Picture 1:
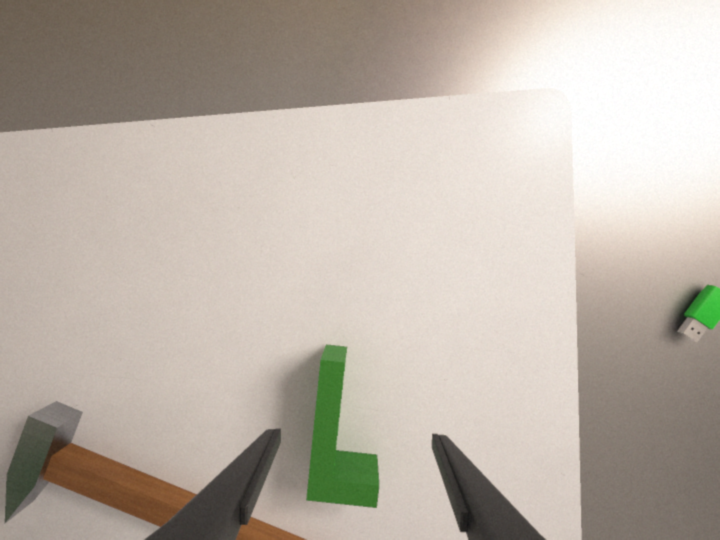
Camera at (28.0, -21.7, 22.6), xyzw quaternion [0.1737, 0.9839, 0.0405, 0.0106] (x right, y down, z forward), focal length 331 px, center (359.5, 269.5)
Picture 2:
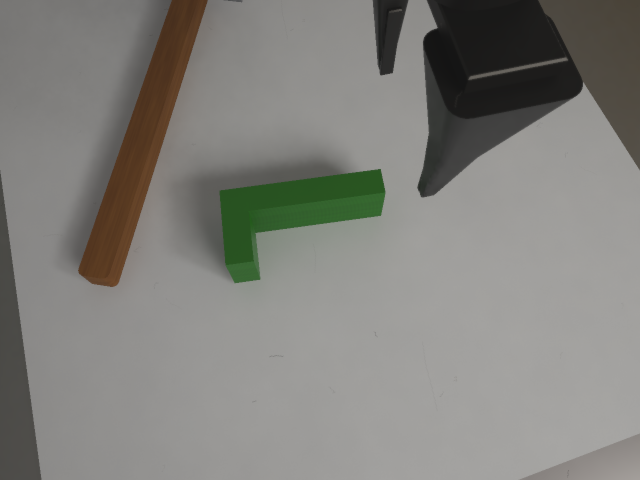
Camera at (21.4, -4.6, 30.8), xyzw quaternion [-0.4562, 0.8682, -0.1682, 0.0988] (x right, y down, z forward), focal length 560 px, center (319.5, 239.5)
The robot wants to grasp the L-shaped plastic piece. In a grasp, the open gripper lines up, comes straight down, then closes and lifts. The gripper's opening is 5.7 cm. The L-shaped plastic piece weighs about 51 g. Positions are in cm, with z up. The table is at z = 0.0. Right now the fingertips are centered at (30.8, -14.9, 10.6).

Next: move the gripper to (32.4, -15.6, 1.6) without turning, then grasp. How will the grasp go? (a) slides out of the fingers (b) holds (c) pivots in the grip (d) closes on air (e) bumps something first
b

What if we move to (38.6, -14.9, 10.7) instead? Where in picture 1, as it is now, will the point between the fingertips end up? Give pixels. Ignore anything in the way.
(165, 504)

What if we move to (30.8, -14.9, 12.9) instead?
(354, 480)

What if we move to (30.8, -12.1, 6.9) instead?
(376, 443)
